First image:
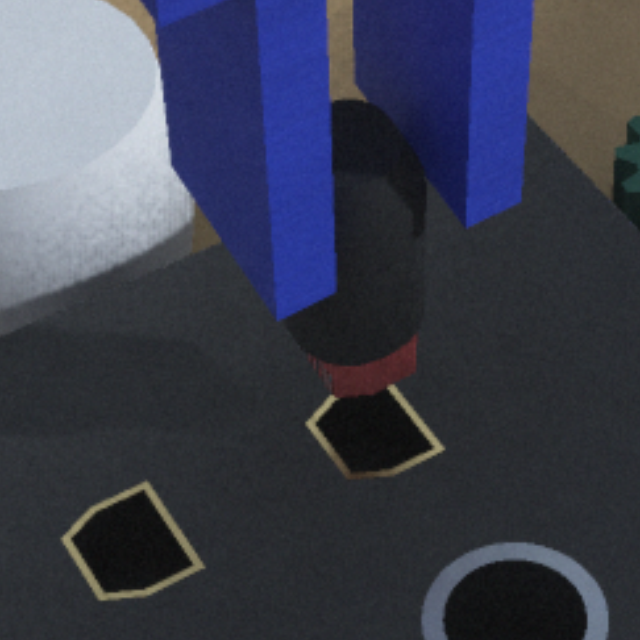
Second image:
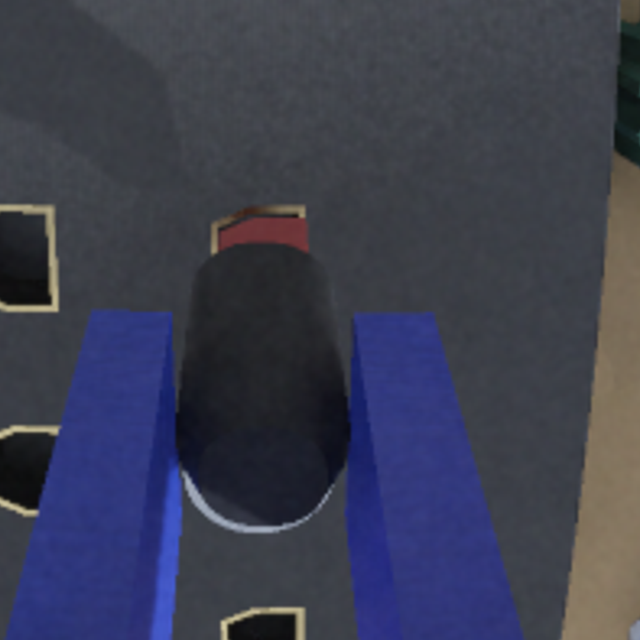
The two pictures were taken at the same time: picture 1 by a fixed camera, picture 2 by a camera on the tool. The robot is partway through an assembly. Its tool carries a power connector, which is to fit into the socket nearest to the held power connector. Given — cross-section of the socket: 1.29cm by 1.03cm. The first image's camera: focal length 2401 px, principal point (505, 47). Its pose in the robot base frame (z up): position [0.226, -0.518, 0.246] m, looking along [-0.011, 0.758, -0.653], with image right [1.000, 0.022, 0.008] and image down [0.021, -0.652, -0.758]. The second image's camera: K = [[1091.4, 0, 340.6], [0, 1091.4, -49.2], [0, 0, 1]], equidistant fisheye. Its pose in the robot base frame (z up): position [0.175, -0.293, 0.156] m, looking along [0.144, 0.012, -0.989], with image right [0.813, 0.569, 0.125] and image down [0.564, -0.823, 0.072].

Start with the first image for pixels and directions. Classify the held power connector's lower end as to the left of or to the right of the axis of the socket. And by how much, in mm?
1.7 mm left

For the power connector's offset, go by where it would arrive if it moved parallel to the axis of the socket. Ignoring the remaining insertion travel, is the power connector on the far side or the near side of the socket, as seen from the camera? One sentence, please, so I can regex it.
It is on the far side.

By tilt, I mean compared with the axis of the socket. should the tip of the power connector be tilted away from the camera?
no

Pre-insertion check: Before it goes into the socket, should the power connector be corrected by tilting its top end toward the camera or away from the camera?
Its top end should be tilted 9° away from the camera.

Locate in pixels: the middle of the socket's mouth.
(370, 430)

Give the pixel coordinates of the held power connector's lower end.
(352, 353)

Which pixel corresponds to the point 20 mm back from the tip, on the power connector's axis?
(350, 253)

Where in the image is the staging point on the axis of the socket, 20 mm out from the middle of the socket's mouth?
(365, 316)

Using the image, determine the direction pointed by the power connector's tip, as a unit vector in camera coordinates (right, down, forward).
[-0.03, 0.65, 0.76]

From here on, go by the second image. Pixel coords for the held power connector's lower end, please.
(262, 264)

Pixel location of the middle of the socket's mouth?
(258, 260)

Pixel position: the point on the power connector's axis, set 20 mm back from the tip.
(262, 356)

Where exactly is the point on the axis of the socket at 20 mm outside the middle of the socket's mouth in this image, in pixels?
(267, 322)

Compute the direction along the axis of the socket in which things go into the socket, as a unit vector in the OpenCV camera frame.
[-0.13, -0.07, 0.99]

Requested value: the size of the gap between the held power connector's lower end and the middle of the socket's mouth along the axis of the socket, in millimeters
10.6

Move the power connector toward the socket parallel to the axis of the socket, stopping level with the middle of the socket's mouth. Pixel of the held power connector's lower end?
(257, 235)

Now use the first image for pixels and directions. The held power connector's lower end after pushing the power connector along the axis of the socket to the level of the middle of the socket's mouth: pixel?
(355, 412)
